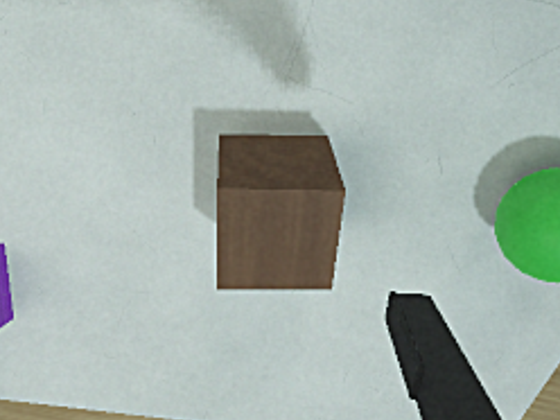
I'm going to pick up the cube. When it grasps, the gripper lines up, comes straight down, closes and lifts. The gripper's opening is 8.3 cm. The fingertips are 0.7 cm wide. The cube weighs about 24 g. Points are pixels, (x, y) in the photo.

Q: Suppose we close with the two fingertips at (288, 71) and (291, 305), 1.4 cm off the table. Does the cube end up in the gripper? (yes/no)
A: yes
